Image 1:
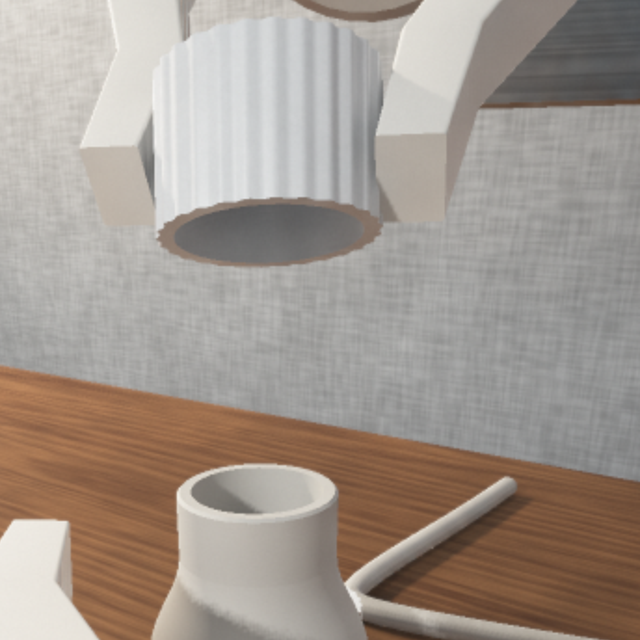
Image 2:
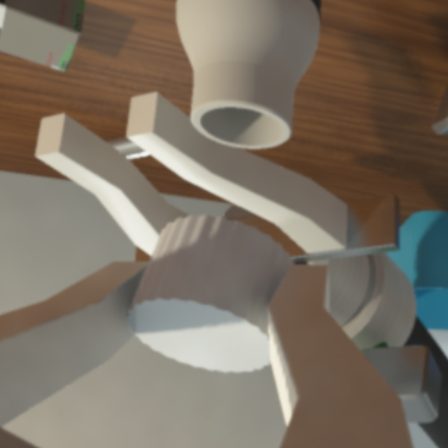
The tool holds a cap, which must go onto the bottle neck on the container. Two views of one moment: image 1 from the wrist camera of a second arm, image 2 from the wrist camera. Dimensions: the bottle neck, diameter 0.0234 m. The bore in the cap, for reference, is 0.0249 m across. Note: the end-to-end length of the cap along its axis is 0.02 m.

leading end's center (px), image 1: (268, 236)
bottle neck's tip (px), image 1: (256, 489)
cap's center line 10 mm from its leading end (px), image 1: (267, 158)
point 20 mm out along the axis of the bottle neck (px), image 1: (255, 348)
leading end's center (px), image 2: (228, 259)
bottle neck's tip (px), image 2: (242, 127)
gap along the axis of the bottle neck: 33.6 mm
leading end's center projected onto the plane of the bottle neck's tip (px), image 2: (239, 117)
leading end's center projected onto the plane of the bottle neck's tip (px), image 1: (269, 478)

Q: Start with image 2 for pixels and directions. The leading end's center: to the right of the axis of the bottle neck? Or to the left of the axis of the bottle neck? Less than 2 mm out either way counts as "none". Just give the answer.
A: none

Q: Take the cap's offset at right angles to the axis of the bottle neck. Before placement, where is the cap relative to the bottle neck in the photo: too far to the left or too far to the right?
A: It's too far to the left.

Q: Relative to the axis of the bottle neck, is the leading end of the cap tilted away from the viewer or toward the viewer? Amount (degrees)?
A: 18.8° away

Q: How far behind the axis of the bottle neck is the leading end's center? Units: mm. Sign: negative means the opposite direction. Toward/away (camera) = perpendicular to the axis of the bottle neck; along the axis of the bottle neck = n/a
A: -4.8

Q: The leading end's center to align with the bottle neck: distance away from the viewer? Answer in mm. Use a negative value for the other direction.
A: +4.8

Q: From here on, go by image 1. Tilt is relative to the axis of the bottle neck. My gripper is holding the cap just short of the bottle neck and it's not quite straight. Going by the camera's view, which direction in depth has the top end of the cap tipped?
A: Away from the camera

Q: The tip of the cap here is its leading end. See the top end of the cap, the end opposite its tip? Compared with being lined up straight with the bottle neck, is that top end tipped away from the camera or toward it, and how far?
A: Away from the camera, 21.9 degrees.

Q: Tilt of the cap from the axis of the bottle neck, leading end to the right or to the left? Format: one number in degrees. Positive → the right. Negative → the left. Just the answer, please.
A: +0.3
